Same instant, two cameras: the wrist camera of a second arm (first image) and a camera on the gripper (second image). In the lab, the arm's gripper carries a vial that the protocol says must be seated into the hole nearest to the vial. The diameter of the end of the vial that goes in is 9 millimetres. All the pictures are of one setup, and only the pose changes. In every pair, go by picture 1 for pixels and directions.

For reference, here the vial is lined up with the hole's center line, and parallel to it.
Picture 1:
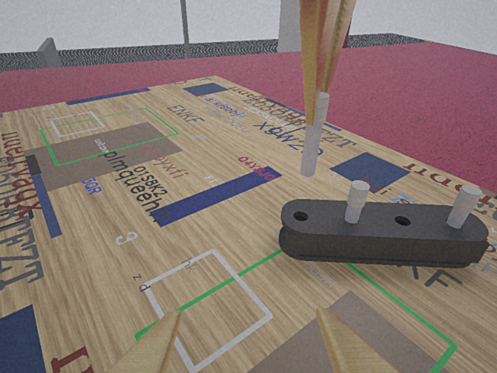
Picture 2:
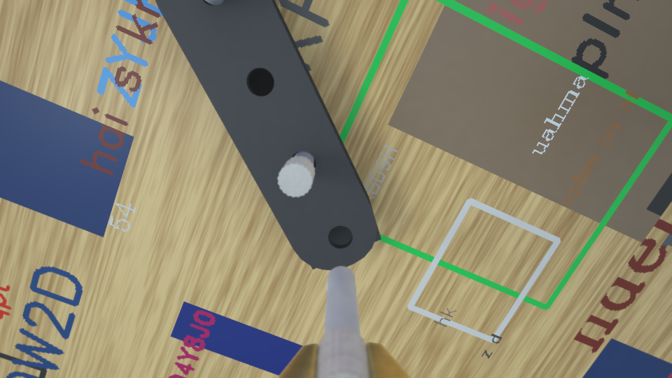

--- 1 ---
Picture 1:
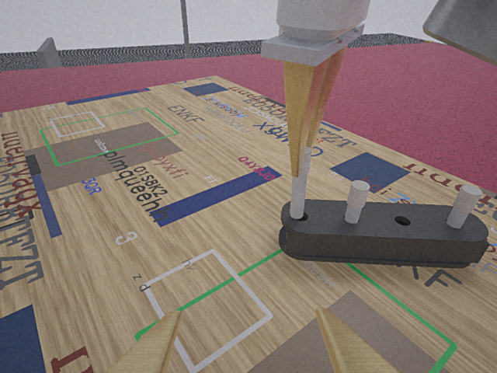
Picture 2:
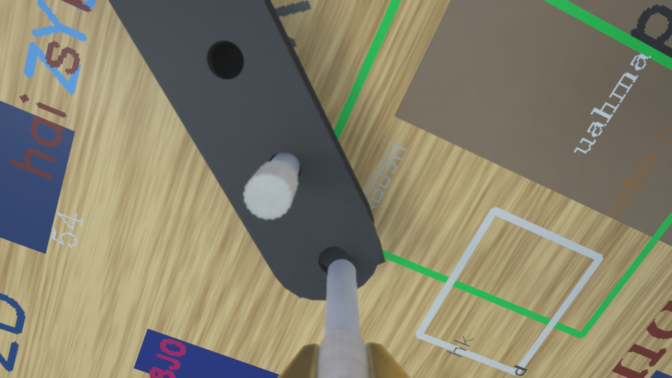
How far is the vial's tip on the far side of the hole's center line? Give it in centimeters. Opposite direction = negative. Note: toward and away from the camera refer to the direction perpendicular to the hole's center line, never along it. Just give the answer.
-0.18

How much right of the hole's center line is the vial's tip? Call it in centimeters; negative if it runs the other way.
-0.30
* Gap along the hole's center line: 0.19 cm

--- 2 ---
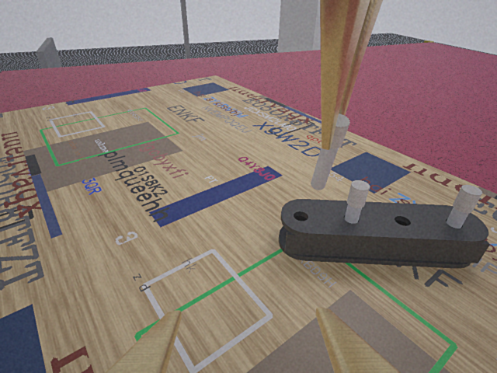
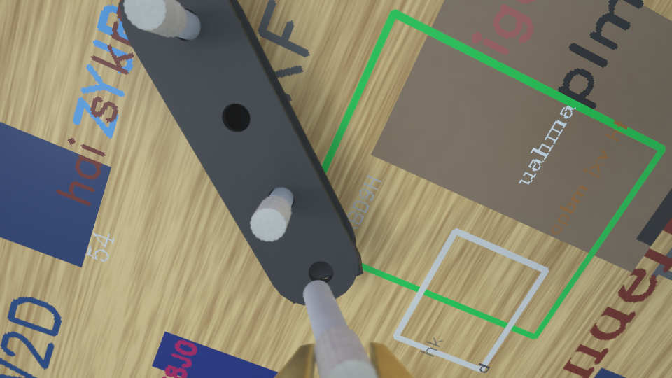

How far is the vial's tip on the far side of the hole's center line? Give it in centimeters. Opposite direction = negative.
-0.18

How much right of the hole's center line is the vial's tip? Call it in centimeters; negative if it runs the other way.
0.73
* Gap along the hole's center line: 2.81 cm

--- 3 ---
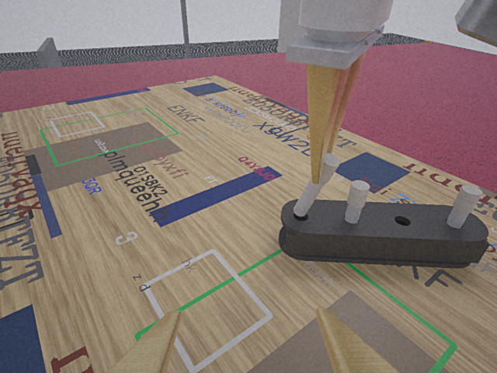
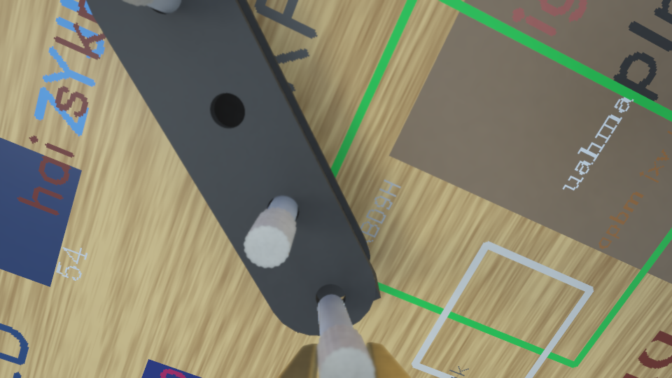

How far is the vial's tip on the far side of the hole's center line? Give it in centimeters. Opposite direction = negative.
0.02

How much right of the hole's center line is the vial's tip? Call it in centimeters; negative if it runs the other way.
-0.14
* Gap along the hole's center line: 0.35 cm

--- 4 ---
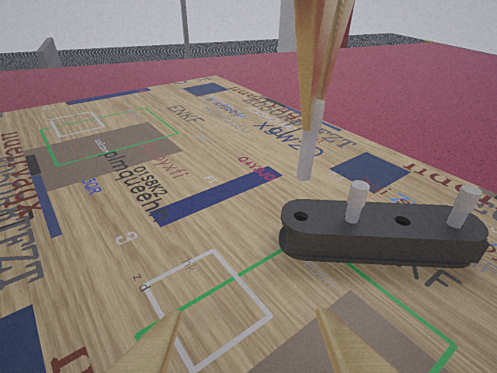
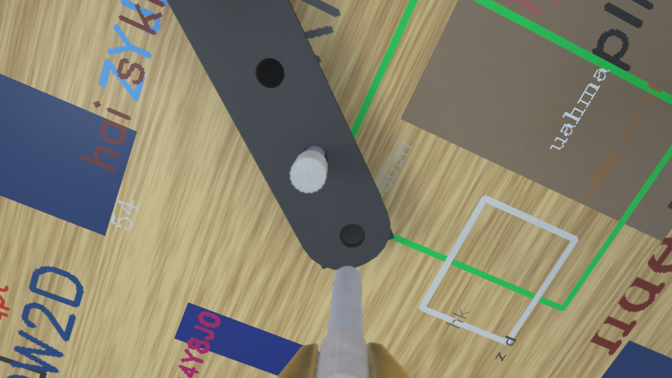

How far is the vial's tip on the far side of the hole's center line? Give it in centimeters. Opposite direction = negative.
0.32

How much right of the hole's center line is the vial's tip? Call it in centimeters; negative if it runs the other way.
-0.21
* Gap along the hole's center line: 2.87 cm
